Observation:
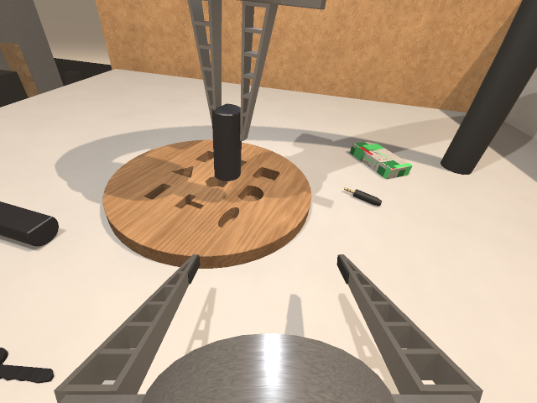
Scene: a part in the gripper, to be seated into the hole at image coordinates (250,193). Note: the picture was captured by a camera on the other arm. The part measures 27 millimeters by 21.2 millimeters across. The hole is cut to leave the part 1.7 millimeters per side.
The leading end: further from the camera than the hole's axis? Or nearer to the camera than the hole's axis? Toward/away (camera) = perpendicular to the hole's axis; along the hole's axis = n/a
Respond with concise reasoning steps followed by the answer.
Leading end at (227, 174), hole at (250, 193)
Gap along the axis ≈ 30.3 mm
Pushed straight in, it lands at (227, 198)
Its miss has a component of 6.0 px nearer to the camera
Scale that way ≈ 0.54 px/mm
Offset = 6.0 / 0.54 = 11.1 mm
Answer: Nearer

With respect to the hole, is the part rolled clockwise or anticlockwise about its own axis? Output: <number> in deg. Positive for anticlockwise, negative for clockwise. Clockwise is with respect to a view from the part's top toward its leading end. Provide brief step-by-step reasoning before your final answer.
Across its leading end, its midline runs from (218, 171) to (235, 176)
Matched to the hole, that would run from (218, 171) to (235, 176)
So it's rolled about 0°
Answer: 0

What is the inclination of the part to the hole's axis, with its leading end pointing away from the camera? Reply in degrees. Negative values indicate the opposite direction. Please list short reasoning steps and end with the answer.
If it were straight, the part would be seen about 58° from end-on
It's seen about 57° from end-on
Its top leans 58 - 57 = 1° nearer to the camera, so its leading end points further from the camera
Answer: 1
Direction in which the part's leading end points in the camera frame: [-0.09, 0.78, 0.62]
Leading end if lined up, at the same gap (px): (251, 169)
